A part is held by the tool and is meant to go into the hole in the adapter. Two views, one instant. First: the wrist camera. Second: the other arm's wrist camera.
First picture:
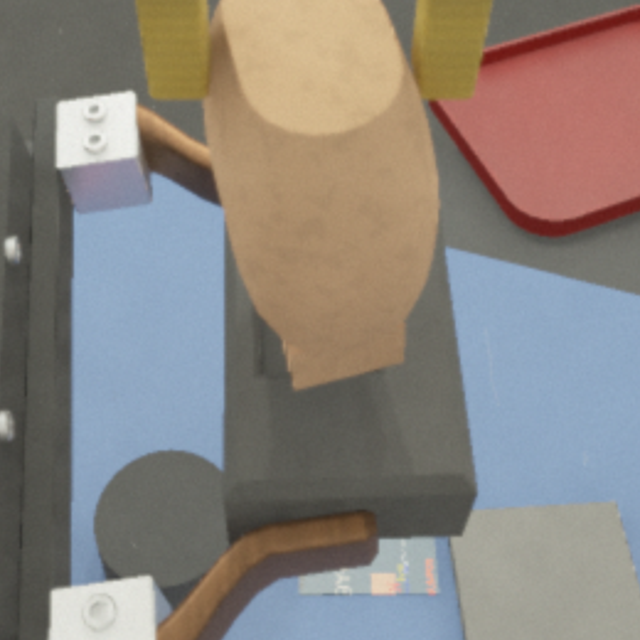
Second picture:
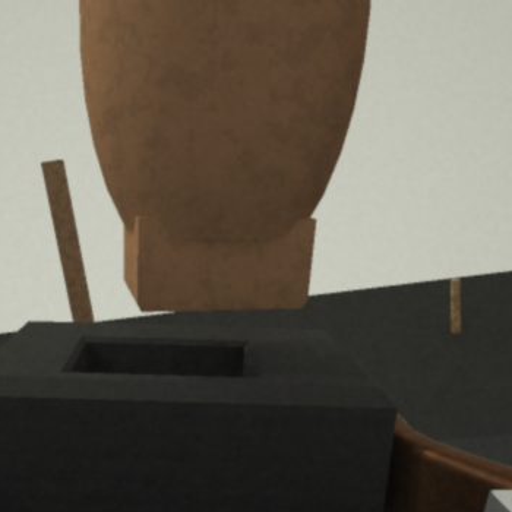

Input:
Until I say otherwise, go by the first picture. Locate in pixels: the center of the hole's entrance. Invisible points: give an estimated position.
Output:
(315, 289)
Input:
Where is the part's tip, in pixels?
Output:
(326, 301)
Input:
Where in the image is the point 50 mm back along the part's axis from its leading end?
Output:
(315, 133)
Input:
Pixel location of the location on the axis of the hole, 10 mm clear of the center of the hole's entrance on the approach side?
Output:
(316, 262)
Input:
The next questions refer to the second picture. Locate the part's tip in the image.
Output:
(210, 297)
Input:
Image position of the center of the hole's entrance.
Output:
(164, 354)
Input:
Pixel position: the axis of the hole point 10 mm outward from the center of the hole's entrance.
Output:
(165, 300)
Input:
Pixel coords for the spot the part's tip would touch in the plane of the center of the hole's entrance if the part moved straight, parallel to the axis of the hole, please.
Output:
(207, 353)
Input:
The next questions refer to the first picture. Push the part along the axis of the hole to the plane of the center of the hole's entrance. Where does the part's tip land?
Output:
(324, 329)
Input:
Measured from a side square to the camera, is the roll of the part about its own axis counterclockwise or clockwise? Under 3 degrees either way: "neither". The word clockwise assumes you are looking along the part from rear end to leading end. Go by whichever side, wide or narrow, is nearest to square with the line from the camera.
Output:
counterclockwise
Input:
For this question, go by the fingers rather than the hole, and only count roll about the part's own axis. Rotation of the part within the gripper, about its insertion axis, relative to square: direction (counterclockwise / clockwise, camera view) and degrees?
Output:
counterclockwise, 14°
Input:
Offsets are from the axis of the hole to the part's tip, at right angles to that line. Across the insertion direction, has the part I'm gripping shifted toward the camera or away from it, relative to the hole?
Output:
It has shifted toward the camera.
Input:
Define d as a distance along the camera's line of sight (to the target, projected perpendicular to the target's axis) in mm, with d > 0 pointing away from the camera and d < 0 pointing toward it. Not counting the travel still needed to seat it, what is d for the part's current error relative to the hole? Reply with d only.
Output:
-7.7
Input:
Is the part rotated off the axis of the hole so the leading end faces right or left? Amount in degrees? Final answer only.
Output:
right, 3 degrees
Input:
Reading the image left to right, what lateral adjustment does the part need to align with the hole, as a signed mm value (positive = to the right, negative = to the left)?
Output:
-2.1 mm
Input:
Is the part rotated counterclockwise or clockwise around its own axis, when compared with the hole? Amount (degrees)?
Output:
counterclockwise, 12 degrees
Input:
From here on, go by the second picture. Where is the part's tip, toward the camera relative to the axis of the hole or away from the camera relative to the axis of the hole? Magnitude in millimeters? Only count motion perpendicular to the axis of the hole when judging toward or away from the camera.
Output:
away, 1.6 mm
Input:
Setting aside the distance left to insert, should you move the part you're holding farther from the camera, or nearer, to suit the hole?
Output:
Nearer
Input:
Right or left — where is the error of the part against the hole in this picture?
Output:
Right
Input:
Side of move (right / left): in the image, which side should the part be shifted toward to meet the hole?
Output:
Left
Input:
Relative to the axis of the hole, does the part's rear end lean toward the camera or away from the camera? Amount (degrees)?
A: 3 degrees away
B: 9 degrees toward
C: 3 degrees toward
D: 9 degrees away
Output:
C
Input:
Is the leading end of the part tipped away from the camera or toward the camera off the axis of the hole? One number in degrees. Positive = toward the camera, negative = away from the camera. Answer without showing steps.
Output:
-3
